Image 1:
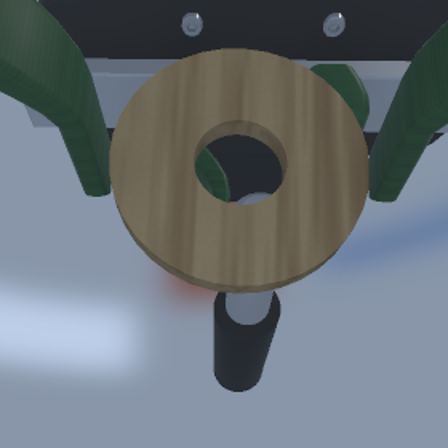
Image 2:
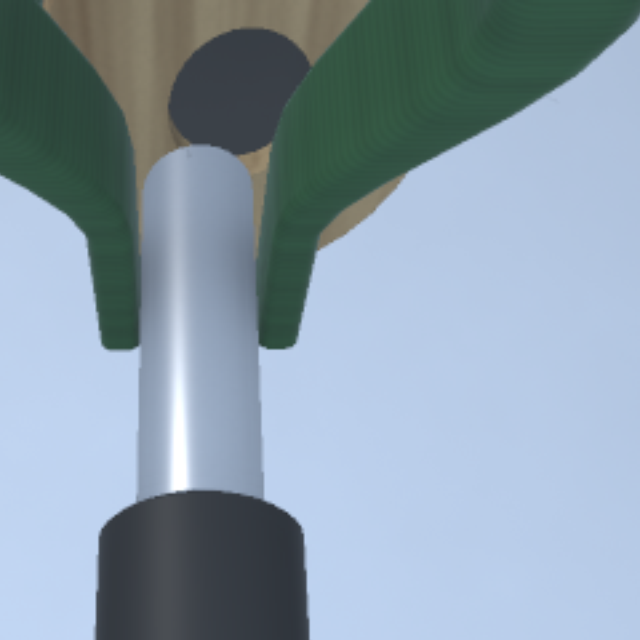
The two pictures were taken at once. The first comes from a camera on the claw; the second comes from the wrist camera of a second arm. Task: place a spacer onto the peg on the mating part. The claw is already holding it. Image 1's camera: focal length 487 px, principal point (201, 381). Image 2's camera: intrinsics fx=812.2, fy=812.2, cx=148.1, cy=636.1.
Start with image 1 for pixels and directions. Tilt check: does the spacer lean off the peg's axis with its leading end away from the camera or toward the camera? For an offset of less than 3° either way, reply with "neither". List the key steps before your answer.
Leading end at (238, 174)
10 mm back along its center line: (244, 140)
If it were straight, that would be at (240, 136)
The difference has a component of 4.1 px toward the camera
At about 4.79 px/mm, that's 4.1 / 4.79 = 0.9 mm
Its rear end leans asin(0.9 / 10) = 5° that way, so its leading end points away from the camera
So: away
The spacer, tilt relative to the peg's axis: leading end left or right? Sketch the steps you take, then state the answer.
Leading end at (238, 174)
10 mm back along its center line: (244, 140)
If it were straight, that would be at (240, 136)
The difference has a component of 4.2 px right
At about 5.75 px/mm, that's 4.2 / 5.75 = 0.7 mm
Its rear end leans asin(0.7 / 10) = 4° that way, so its leading end points left
So: left
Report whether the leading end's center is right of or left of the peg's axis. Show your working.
Leading end at (238, 174), peg at (261, 213)
Gap along the axis ≈ 7.4 mm
Pushed straight on, it lands at (236, 198)
Its miss has a component of 26.0 px left
Scale that way ≈ 4.83 px/mm
Offset = 26.0 / 4.83 = 5.4 mm
So: left
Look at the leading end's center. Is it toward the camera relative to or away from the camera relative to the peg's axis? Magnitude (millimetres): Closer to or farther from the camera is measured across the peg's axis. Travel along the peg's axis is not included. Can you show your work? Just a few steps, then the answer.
Leading end at (238, 174), peg at (261, 213)
Gap along the axis ≈ 7.4 mm
Pushed straight on, it lands at (236, 198)
Its miss has a component of 12.4 px away from the camera
Scale that way ≈ 4.19 px/mm
Offset = 12.4 / 4.19 = 3.0 mm
So: away, 3.0 mm
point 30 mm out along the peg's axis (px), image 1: (279, 91)
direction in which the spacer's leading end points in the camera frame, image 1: [-0.03, 0.17, 0.98]
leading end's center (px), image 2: (241, 108)
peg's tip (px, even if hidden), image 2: (197, 181)
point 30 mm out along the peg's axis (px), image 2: (196, 8)
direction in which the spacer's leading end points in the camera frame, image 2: [0.05, 0.91, -0.42]
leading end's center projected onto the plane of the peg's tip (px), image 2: (243, 155)
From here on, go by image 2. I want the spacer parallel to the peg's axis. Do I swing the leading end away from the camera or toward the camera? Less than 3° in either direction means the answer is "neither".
away
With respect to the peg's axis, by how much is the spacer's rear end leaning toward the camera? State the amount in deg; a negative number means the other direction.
-5
